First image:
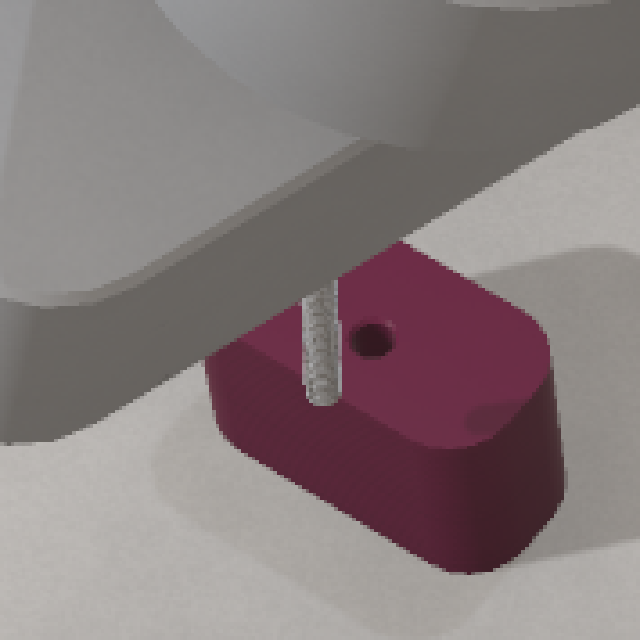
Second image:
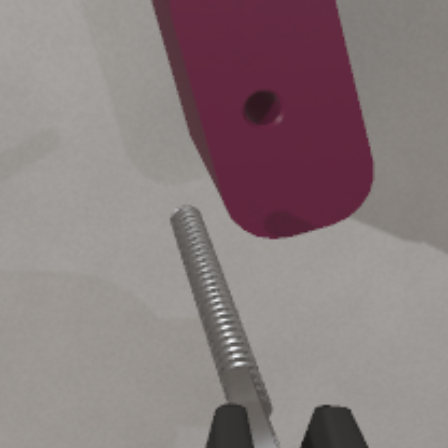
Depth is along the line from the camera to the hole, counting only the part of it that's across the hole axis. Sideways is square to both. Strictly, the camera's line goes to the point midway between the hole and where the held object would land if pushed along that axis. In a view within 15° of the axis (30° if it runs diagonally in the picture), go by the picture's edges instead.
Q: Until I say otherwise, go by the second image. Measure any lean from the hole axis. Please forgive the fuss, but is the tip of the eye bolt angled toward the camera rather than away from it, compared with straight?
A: Yes

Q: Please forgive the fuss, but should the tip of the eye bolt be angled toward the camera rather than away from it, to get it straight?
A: No

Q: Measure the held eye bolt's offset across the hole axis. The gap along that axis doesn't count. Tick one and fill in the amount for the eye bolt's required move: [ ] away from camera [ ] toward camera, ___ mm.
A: Toward camera, 2.6 mm

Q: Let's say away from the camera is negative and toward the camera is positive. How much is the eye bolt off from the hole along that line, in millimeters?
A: -2.6 mm

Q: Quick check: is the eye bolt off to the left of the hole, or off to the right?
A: It's off to the left.

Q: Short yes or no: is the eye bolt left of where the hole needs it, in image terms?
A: Yes
